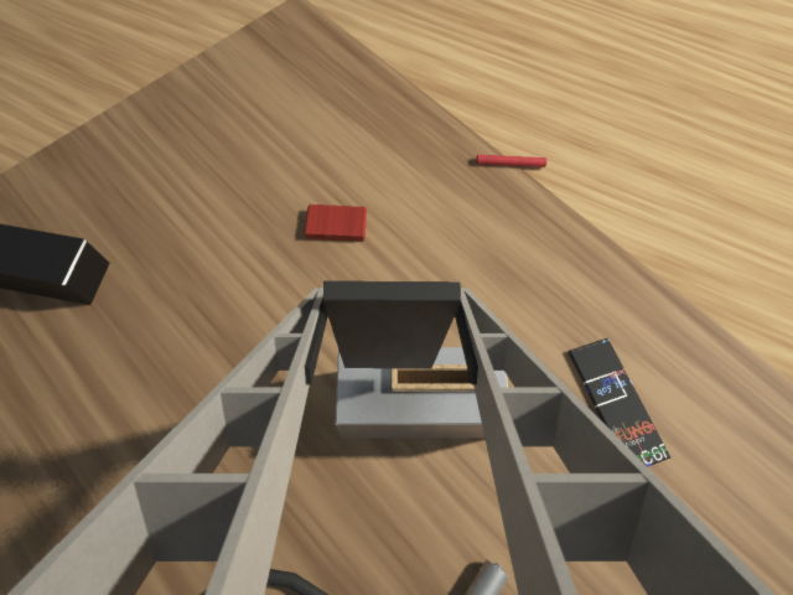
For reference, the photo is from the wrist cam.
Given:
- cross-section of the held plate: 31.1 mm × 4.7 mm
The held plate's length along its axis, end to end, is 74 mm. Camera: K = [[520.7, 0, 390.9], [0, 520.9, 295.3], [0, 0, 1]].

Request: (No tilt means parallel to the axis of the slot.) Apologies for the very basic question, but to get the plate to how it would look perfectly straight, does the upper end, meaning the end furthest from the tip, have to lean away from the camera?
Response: Yes
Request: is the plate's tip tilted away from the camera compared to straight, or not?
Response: yes
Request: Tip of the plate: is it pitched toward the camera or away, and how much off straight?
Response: Away, 4°
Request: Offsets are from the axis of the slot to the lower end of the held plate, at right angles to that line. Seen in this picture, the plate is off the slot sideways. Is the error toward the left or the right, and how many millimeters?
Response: Toward the left, 19.2 mm
